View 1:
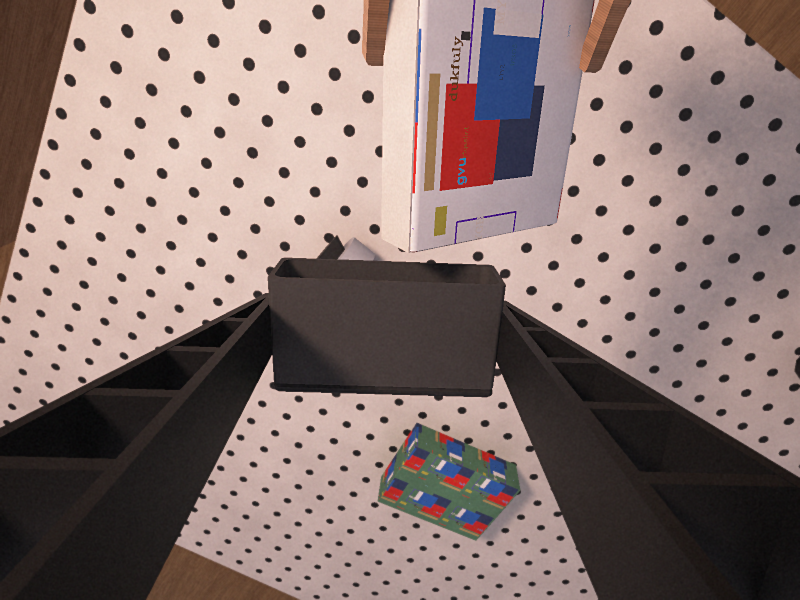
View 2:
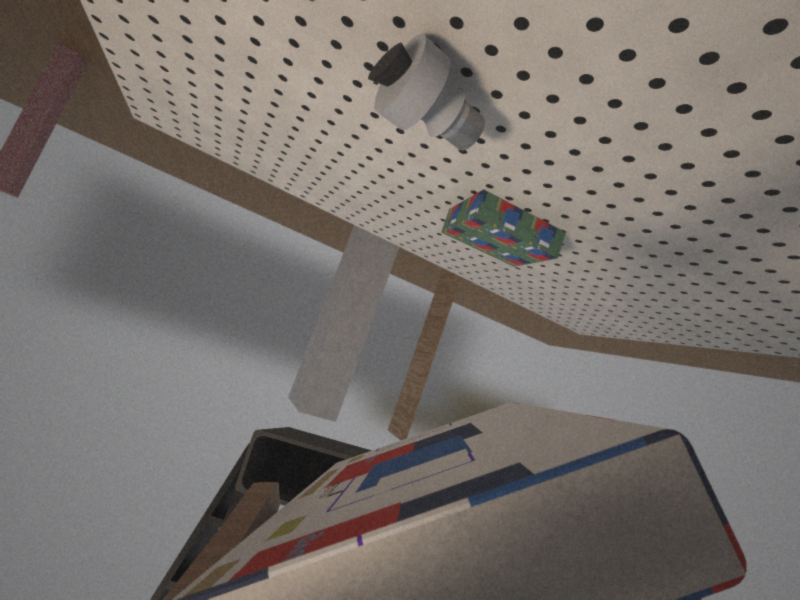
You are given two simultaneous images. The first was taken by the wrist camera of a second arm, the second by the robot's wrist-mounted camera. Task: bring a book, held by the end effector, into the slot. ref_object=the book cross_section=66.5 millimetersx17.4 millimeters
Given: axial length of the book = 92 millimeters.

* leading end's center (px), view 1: [475, 230]
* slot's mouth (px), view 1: [387, 271]
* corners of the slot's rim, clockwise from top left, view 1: [285, 258], [489, 266], [501, 284], [272, 276]
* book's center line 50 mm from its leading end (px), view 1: [491, 69]
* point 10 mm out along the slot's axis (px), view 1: [388, 240]
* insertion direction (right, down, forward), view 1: [-0.04, 0.93, 0.36]
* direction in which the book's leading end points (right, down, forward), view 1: [-0.03, 0.90, 0.43]
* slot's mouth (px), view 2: [337, 486]
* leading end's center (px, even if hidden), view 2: [432, 458]
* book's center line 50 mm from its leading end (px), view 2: [435, 497]
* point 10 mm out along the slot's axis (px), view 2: [331, 491]
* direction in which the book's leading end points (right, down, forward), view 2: [0.07, 0.21, 0.98]
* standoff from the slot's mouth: 9.9 mm
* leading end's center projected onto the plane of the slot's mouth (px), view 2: [431, 455]
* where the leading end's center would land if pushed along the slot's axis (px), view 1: [472, 257]

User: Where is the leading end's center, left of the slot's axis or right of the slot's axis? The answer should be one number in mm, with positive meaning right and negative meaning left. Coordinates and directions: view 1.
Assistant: 27.7

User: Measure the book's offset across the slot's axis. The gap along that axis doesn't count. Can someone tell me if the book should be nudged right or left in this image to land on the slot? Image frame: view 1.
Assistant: It should be nudged left.

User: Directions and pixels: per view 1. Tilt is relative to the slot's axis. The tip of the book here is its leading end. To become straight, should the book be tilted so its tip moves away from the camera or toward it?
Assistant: It should be tilted so its tip moves toward the camera.

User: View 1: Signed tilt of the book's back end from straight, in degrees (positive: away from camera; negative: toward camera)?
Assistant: -4°

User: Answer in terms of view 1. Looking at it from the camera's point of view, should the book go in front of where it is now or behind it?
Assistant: front

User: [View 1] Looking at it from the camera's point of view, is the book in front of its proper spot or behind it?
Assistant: behind

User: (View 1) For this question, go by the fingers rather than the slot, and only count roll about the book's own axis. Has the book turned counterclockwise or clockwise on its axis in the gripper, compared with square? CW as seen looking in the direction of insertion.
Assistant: counterclockwise

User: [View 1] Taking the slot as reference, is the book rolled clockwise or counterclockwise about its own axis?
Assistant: counterclockwise

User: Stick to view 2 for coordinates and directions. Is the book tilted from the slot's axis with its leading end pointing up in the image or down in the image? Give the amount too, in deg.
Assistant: up, 4 degrees

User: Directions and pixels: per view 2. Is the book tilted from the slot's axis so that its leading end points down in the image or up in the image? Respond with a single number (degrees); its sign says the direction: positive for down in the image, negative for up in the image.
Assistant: -4
